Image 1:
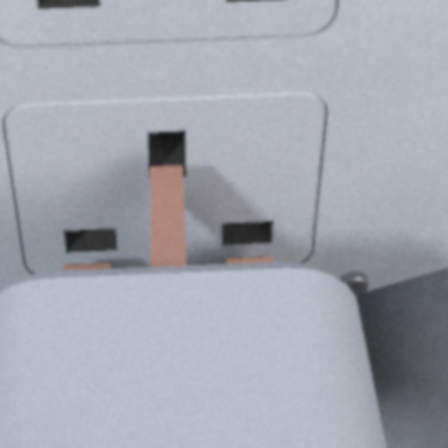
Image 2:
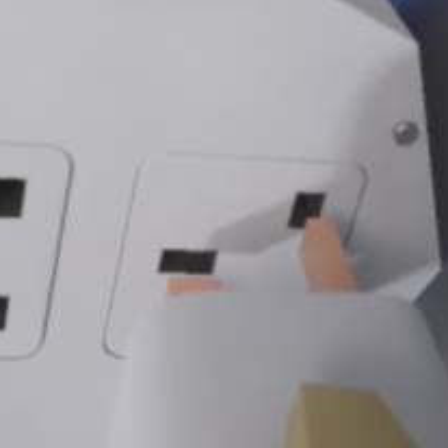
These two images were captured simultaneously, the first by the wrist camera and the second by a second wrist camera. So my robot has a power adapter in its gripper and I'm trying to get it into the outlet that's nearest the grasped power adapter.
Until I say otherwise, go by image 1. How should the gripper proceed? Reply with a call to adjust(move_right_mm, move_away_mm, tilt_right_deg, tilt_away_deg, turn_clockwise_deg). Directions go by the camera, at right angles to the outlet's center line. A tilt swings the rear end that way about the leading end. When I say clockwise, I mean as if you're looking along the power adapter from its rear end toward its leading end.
adjust(0.2, -0.3, 0, 0, 0)
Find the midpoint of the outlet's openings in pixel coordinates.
(168,192)
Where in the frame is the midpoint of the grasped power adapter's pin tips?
(167,222)
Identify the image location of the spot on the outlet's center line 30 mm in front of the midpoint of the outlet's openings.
(176,426)
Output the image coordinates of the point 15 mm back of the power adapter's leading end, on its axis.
(170,333)
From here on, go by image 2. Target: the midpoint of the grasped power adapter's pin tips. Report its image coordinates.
(239,285)
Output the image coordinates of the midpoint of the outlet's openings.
(234,263)
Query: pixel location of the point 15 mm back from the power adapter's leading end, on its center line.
(255,371)
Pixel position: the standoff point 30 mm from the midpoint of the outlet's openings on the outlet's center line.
(268,443)
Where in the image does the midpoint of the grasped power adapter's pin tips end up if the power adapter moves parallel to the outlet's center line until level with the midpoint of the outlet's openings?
(235,264)
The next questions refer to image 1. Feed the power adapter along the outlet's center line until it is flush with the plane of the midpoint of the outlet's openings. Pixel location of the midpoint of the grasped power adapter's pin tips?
(166,193)
